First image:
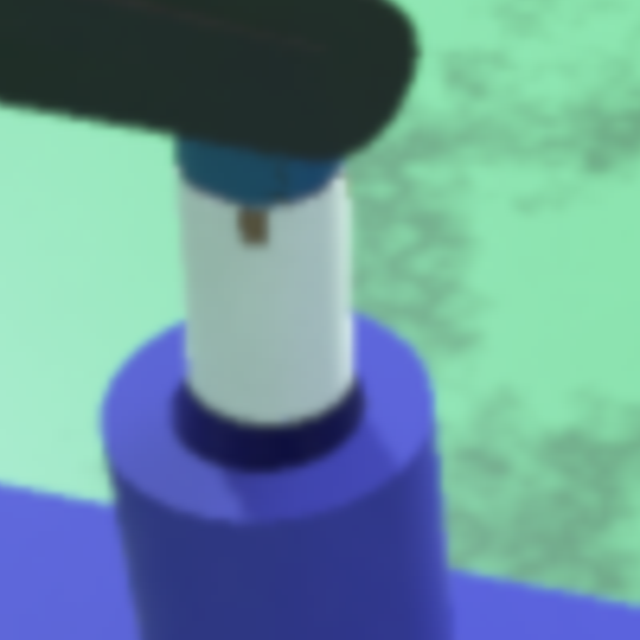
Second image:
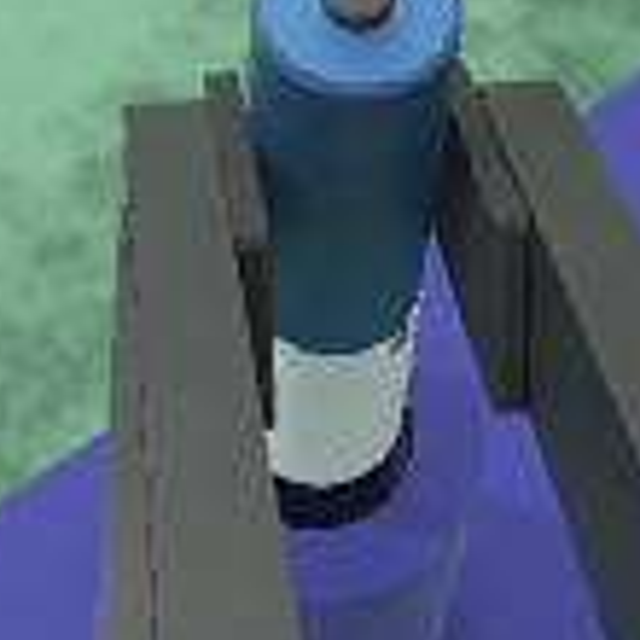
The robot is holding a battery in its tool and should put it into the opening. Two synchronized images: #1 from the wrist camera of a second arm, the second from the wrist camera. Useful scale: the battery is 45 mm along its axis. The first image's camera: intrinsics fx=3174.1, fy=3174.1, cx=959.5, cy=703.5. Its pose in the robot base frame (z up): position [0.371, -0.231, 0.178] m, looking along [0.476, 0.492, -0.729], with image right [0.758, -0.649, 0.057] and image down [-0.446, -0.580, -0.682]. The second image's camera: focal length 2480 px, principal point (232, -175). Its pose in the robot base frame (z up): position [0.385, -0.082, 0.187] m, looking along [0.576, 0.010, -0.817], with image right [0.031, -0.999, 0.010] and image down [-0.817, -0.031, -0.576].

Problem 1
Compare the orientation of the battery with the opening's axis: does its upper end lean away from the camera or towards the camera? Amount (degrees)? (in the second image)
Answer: away, 4°

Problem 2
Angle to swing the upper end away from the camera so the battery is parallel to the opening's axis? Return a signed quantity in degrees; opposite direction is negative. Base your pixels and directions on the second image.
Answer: -4

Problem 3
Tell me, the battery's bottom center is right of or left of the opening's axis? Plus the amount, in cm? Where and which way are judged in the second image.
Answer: 0.0 cm
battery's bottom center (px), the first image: (270, 375)
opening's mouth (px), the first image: (268, 406)
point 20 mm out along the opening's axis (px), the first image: (234, 163)
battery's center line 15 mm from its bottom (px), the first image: (261, 187)
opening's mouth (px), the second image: (312, 430)
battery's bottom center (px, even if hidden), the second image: (317, 408)
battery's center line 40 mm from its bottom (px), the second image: (352, 50)
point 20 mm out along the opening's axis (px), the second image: (325, 298)
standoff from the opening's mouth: 0.3 cm
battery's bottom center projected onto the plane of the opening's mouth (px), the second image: (316, 425)
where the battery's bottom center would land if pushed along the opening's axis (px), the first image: (274, 406)

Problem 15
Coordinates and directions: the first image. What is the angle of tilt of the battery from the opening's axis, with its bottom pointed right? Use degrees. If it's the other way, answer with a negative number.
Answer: -4
